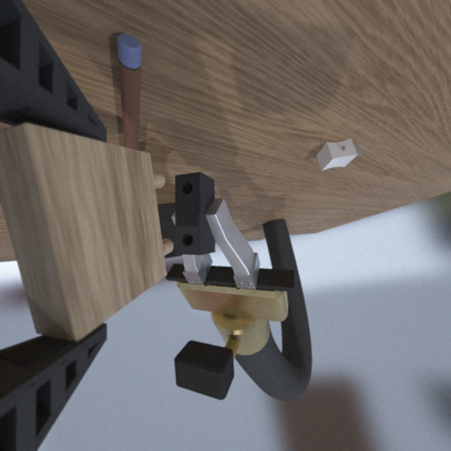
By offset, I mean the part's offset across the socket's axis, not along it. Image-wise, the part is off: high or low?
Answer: Low

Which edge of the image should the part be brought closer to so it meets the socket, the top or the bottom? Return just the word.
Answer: top

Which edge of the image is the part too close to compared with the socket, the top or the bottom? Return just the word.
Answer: bottom

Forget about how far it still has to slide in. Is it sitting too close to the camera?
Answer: Yes

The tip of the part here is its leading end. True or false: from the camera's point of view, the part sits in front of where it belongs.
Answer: True

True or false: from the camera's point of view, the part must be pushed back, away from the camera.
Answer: True

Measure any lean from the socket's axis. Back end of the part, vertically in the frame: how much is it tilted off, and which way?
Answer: 12°, down

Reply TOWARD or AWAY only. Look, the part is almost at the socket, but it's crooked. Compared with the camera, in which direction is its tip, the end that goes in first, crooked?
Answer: AWAY

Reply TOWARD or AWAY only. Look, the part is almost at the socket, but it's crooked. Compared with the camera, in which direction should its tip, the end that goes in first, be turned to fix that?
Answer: TOWARD

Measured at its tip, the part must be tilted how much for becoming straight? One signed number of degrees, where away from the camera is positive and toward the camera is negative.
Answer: -6°
